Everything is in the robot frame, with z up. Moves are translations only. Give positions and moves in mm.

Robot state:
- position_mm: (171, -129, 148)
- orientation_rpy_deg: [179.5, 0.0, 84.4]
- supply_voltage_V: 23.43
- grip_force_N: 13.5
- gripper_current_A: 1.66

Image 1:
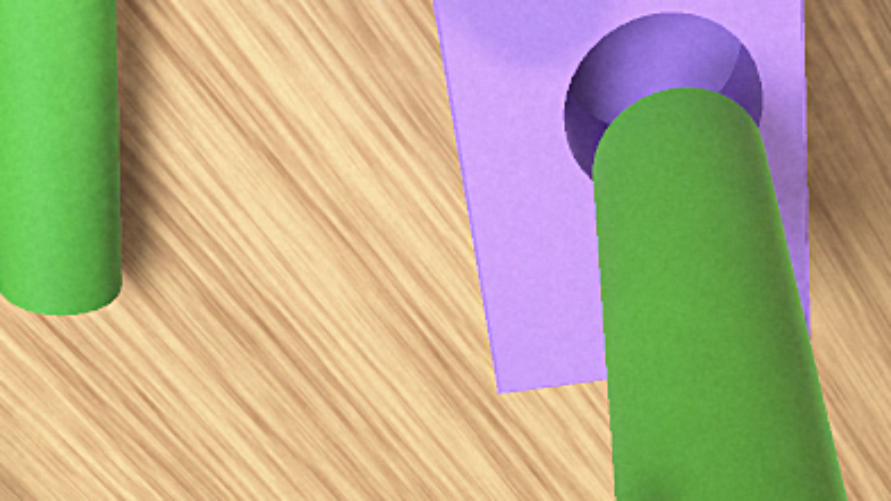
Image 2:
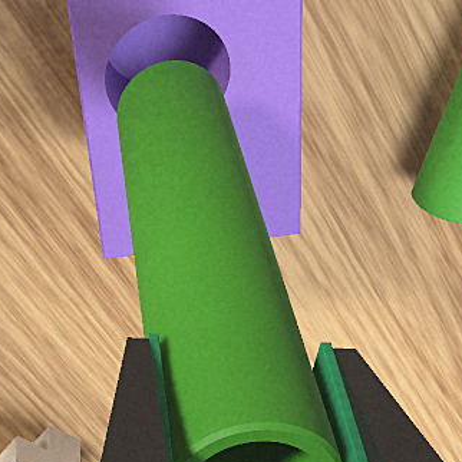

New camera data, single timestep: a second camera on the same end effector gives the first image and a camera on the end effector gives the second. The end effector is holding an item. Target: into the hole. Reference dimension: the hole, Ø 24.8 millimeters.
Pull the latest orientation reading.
[179.5, 0.0, 84.4]

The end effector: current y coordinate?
-129 mm
